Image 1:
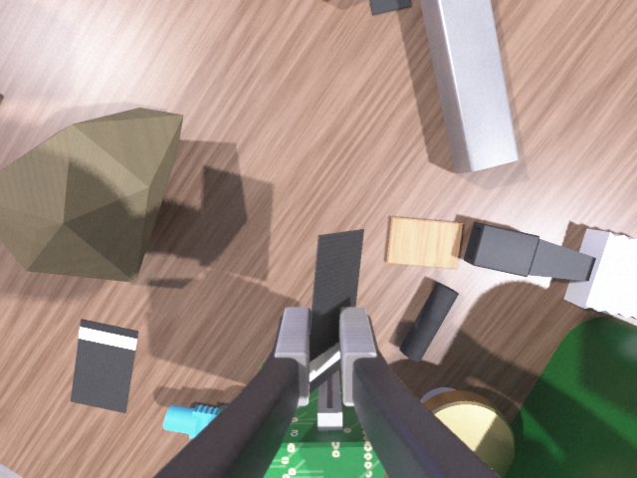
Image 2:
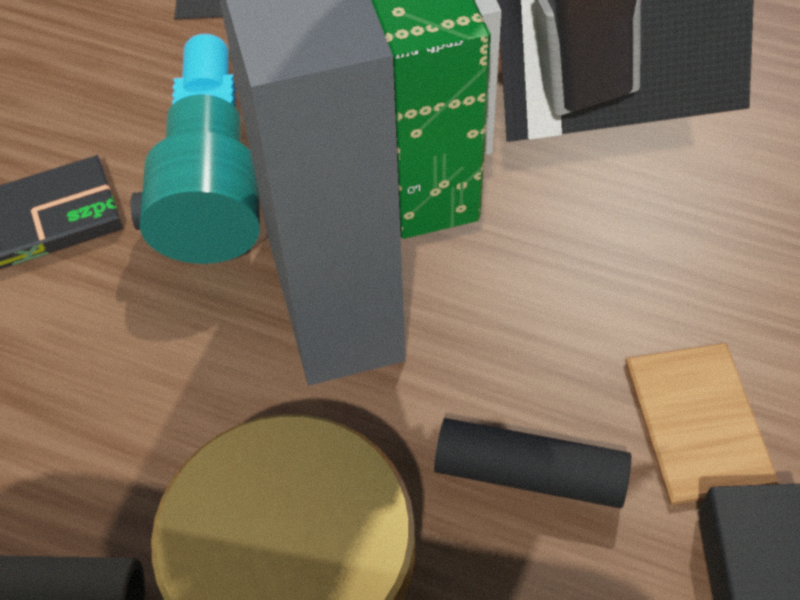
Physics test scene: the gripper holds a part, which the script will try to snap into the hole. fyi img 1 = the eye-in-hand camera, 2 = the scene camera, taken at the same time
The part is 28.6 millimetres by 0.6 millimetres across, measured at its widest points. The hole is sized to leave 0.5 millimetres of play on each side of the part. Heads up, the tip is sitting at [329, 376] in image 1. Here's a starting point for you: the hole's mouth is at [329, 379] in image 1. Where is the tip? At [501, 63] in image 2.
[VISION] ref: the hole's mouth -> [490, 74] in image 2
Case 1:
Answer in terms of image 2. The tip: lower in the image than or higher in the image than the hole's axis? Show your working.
Tip at [501, 63], hole at [490, 74]
Gap along the axis ≈ 2.0 mm
Pushed straight in, it lands at [491, 66]
Its miss has a component of 7.9 px toward the top of the picture
Scale that way ≈ 5.81 px/mm
Offset = 7.9 / 5.81 = 1.4 mm
=> Higher
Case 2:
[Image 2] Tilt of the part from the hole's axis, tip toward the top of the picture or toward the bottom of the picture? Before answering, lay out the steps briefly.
Tip at [501, 63]
30 mm back along its center line: [669, 41]
If it were straight, that would be at [662, 27]
The difference has a component of 14.5 px toward the bottom of the picture
At about 5.75 px/mm, that's 14.5 / 5.75 = 2.5 mm
Its tail end leans asin(2.5 / 30) = 5° that way, so its tip points toward the top of the picture
=> Up
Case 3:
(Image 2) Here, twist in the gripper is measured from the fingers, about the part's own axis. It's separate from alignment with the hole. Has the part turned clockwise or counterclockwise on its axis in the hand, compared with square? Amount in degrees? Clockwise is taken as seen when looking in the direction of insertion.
30 deg clockwise
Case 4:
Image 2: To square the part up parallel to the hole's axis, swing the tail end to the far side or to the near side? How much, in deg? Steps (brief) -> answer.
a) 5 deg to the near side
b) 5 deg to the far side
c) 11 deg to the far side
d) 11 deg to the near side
Tip at [501, 63]
30 mm back along its center line: [669, 41]
If it were straight, that would be at [662, 27]
The difference has a component of 6.0 px to the near side
At about 2.3 px/mm, that's 6.0 / 2.3 = 2.6 mm
Its tail end leans asin(2.6 / 30) = 5° that way, so its tip points to the far side
=> b
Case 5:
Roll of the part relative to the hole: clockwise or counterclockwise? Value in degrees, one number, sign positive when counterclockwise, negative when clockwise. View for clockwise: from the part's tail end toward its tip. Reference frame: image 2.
-30
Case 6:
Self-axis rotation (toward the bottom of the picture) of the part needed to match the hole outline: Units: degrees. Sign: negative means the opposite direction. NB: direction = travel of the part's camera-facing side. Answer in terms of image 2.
30
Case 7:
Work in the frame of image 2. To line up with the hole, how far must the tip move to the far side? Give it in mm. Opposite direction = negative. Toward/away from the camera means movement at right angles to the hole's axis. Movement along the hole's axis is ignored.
1.4
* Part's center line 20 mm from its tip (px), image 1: [335, 314]
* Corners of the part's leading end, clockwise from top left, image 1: [304, 396], [347, 360], [349, 360], [306, 397]
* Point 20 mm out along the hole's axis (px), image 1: [327, 318]
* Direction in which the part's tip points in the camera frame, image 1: [-0.09, 0.99, 0.14]
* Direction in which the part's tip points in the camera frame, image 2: [-0.99, 0.14, -0.06]
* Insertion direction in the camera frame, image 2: [-0.96, 0.24, -0.13]
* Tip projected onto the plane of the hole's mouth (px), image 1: [329, 382]
